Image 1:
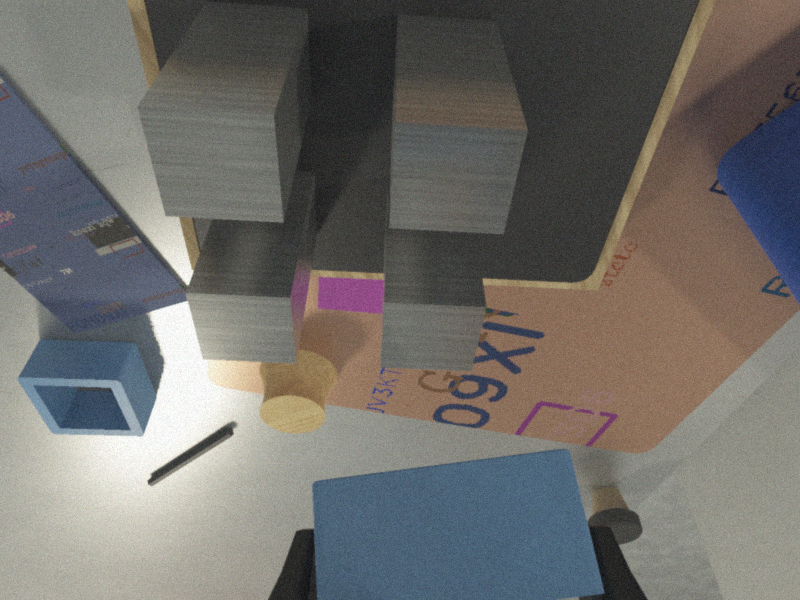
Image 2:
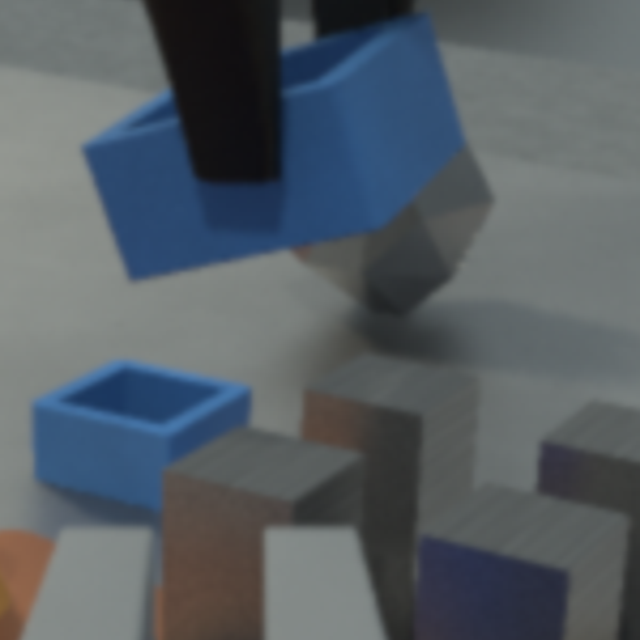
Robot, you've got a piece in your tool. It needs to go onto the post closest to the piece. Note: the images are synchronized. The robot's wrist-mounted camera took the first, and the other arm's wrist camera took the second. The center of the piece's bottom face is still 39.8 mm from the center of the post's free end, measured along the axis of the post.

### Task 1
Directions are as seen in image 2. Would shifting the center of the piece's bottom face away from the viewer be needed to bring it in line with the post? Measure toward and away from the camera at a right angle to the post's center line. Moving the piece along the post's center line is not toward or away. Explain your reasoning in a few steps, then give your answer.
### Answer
Image 2: leading end at [301, 210], post at [265, 461]
Image 1: leading end at [440, 487], post at [430, 338]
Let g be the gap along the axis, d the offset away from image 2's camera, and s the offset to the right in image 2
s ≈ 4.3 mm
In image 2 it looks 35.9 mm out along the axis: 0.93 g + 0.38 d = 35.9
In image 1 it looks 0.6 mm across the axis (right is positive): -0.93 d - 0.38 s = 0.6
Solving: g = 39.6 mm, d = -2.4 mm
So: yes

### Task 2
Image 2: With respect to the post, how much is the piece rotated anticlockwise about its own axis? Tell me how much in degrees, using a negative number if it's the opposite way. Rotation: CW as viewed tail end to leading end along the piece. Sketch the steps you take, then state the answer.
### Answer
Across its leading end, its midline runs from [182, 237] to [429, 182]
Matched to the post, that would run from [190, 230] to [422, 189]
So it's rolled about 8° anticlockwise
So: 8

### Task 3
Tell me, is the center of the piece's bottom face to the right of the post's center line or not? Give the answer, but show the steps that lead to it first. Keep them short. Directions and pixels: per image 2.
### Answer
Leading end at [301, 210], post at [265, 461]
Gap along the axis ≈ 39.8 mm
Pushed straight on, it lands at [293, 468]
Its miss has a component of 28.8 px to the right
Scale that way ≈ 6.63 px/mm
Offset = 28.8 / 6.63 = 4.3 mm
So: yes

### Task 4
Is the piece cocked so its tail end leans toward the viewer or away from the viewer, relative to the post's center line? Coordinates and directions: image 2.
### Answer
away

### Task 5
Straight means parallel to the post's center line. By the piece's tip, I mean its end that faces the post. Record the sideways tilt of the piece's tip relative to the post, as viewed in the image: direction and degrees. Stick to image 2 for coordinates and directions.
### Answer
Right, 19°

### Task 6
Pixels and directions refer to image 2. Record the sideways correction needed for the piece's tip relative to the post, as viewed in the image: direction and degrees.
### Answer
Left, 19°

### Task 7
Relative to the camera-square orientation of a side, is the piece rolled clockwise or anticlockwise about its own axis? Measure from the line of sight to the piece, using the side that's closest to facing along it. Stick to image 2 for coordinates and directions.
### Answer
clockwise
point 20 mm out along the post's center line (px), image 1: [433, 411]
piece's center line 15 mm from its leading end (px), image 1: [453, 578]
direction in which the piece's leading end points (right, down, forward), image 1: [-0.11, -0.88, 0.45]
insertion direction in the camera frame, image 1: [0.00, -0.70, 0.71]
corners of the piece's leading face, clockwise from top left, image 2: [124, 284], [233, 195], [469, 141], [383, 229]
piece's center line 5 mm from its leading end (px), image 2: [290, 177]
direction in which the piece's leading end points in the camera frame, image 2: [0.31, 0.89, 0.34]
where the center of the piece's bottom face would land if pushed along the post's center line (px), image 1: [432, 324]

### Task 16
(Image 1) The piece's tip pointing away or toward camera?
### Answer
toward
